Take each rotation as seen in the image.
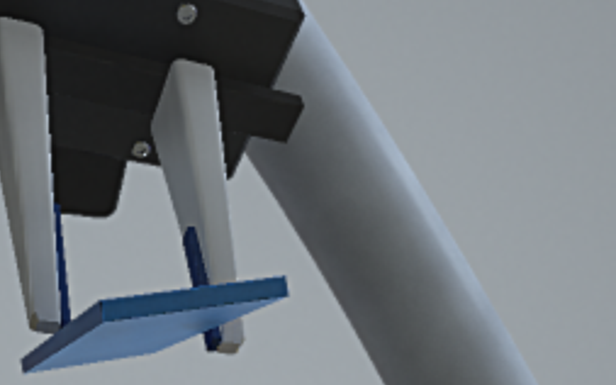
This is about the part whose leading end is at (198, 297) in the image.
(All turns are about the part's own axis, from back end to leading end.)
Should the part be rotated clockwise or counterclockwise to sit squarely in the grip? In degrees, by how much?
15° clockwise
